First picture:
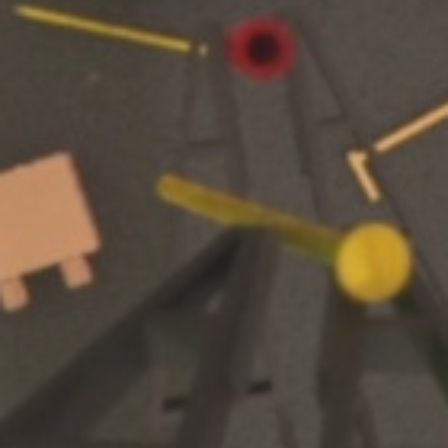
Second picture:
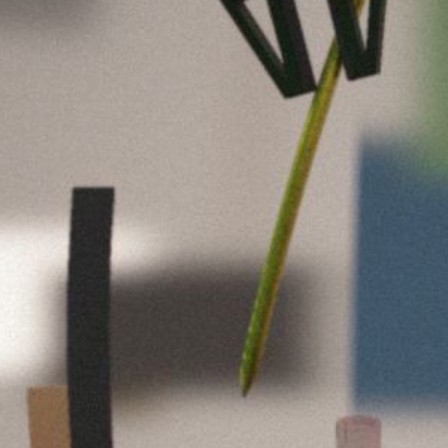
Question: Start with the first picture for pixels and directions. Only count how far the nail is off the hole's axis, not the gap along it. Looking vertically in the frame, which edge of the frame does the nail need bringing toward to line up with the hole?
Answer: The top edge
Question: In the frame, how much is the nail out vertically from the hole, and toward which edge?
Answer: 21 mm, toward the bottom edge
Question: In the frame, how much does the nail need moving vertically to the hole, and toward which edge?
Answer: 21 mm, toward the top edge
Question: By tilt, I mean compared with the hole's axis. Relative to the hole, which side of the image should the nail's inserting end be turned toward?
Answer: Right
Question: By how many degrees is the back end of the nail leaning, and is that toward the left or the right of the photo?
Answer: 15°, toward the right.
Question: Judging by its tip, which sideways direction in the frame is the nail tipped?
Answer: Left
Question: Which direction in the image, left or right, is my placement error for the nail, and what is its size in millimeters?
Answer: Left, 17 mm
